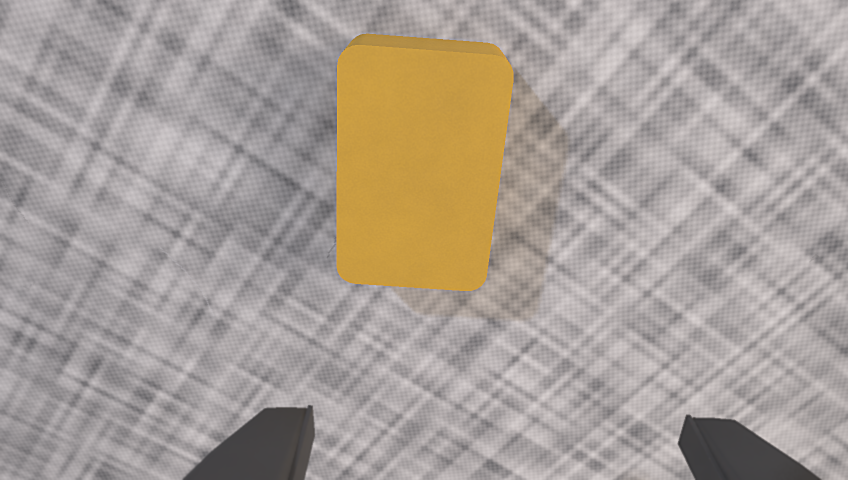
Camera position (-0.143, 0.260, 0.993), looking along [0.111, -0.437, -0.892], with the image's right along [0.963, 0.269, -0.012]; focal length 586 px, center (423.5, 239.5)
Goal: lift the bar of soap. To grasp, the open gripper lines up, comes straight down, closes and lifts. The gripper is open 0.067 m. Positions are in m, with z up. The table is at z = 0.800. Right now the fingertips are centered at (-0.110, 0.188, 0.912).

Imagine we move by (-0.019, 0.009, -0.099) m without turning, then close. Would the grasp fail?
No.

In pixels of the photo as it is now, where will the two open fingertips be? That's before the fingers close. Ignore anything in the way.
(315, 164) and (523, 170)

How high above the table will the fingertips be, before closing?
0.014 m

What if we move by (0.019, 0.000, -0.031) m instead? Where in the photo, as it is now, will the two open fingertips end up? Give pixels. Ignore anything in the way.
(418, 341) and (705, 348)

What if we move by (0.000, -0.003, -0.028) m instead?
(333, 339) and (628, 347)

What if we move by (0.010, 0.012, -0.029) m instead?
(390, 296) and (695, 304)

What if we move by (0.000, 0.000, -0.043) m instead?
(345, 294) and (615, 301)

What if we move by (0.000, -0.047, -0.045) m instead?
(311, 424) and (545, 430)

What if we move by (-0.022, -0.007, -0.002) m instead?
(195, 412) and (554, 421)

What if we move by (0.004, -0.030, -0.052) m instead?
(341, 366) and (575, 372)
